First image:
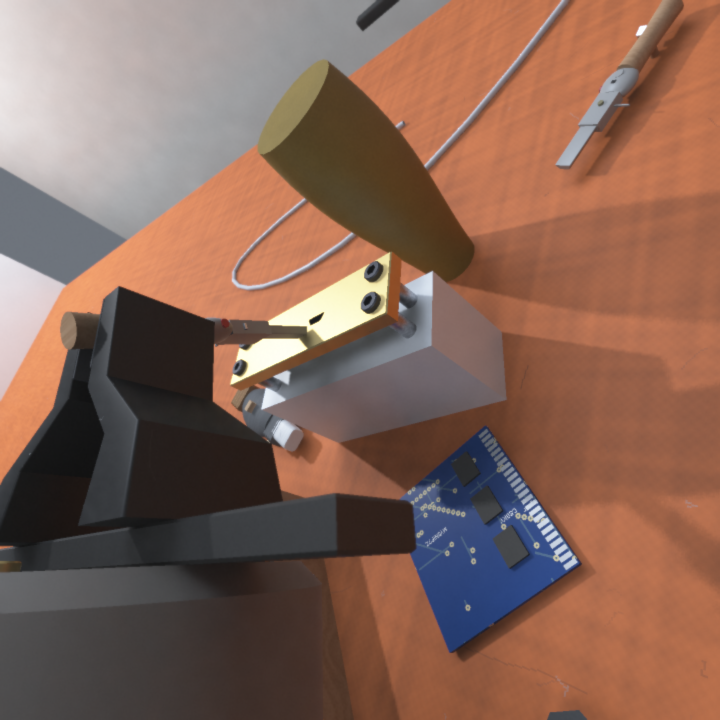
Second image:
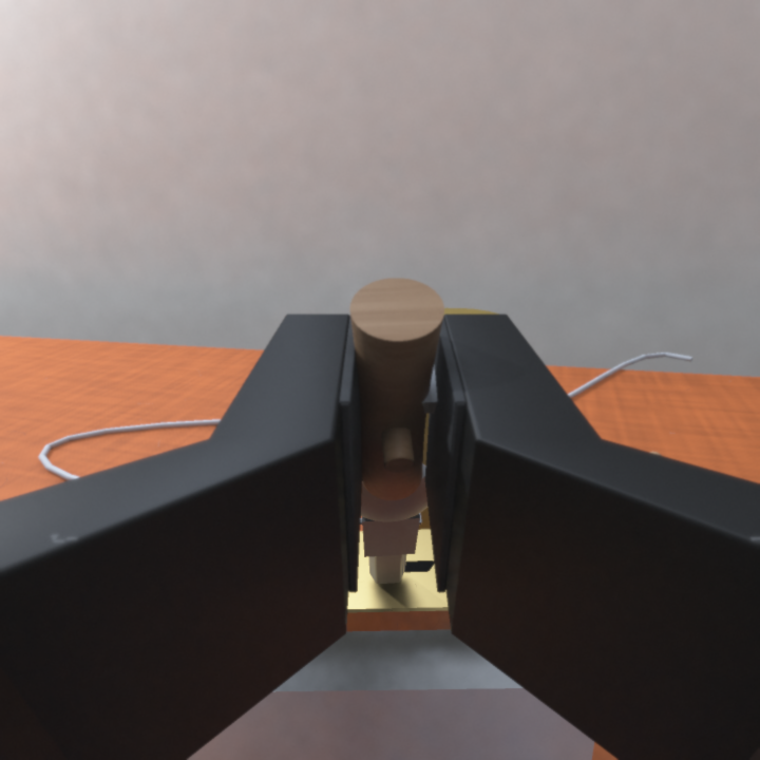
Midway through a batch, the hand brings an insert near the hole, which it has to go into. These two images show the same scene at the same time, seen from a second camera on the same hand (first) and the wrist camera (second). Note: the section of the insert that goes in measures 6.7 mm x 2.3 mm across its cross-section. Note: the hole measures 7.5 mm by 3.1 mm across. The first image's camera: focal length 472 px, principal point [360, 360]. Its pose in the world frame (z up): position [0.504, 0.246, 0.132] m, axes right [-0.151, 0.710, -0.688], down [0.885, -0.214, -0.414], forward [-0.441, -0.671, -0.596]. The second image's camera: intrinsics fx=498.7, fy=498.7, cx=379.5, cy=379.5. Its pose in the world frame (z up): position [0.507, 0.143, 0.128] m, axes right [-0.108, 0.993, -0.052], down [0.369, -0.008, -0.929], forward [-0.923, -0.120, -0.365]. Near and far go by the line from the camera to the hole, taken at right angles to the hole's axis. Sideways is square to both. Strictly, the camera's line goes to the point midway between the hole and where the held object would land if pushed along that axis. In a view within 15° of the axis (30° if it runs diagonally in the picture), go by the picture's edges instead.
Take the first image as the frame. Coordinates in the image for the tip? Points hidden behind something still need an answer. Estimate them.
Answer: [301, 333]
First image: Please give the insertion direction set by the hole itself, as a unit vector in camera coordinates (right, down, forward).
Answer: [0.69, 0.41, 0.60]
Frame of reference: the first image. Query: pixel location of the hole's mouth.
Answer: [315, 319]
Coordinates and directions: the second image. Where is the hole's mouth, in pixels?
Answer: [415, 566]
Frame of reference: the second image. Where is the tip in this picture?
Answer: [387, 577]
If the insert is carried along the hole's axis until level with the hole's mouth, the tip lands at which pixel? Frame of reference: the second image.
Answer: [387, 580]
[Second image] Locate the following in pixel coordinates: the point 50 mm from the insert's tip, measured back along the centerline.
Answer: [392, 427]
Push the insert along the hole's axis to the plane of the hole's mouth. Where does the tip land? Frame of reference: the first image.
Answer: [303, 334]
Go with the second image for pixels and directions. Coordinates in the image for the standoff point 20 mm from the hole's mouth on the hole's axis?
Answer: [412, 478]
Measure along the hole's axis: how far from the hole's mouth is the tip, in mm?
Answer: 0.7 mm
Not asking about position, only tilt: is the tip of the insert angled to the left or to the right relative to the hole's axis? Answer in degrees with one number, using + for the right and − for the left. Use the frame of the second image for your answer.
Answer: -3
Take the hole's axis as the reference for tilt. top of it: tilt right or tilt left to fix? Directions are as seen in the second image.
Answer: left
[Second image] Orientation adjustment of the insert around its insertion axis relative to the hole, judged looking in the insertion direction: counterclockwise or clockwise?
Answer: clockwise
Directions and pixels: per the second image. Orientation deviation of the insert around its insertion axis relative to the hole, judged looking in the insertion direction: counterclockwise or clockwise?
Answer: counterclockwise
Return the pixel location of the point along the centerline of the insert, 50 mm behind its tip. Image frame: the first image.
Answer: [151, 331]
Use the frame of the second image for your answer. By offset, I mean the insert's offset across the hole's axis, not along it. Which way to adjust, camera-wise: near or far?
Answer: Far.
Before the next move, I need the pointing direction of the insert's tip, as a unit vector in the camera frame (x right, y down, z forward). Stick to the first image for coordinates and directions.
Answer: [0.60, -0.04, 0.80]
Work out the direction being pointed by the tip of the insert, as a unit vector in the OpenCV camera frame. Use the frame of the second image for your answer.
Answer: [0.00, 0.64, 0.77]
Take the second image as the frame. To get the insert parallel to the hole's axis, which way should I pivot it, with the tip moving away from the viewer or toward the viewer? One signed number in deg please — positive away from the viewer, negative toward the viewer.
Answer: -29
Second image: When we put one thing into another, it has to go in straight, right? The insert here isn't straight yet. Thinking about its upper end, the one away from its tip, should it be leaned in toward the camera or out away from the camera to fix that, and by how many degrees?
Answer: Out away from the camera, 29 degrees.
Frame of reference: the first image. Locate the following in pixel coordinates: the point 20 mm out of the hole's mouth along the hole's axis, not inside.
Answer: [264, 287]
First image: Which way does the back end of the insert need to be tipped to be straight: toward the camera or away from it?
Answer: The back end needs to be tipped away from the camera.
